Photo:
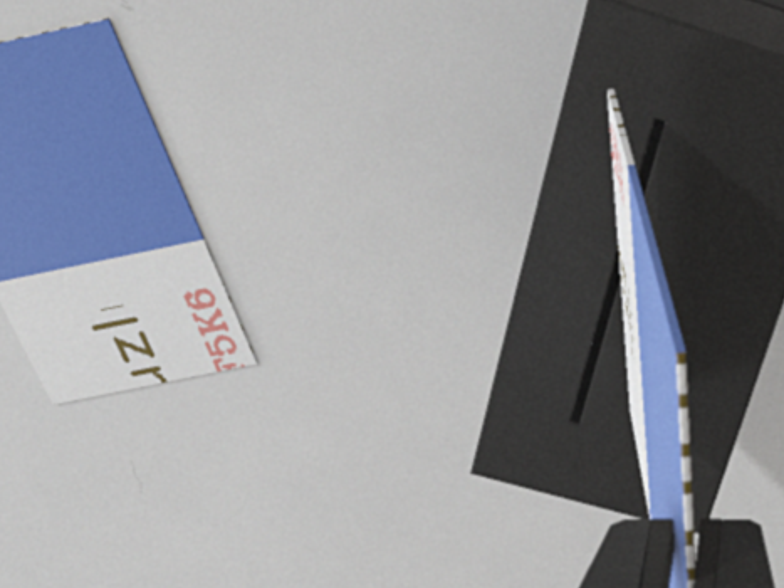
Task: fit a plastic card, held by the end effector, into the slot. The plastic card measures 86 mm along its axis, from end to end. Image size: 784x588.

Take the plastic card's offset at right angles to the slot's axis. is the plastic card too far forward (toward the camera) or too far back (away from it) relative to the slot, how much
too far forward, 5.7 mm
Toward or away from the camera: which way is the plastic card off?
Toward the camera
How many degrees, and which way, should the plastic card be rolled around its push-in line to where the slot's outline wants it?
18° clockwise.
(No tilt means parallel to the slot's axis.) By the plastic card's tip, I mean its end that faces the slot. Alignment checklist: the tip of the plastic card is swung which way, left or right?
left
